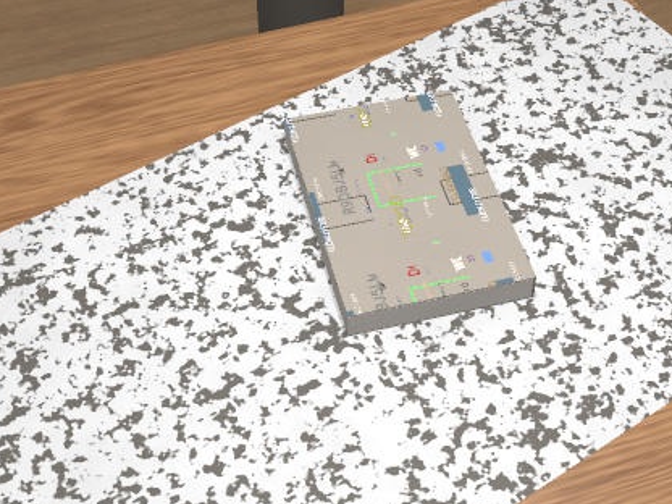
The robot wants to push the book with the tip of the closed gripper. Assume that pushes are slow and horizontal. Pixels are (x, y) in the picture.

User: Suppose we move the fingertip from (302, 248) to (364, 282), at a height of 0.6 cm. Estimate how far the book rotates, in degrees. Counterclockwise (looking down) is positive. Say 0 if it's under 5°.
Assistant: 15
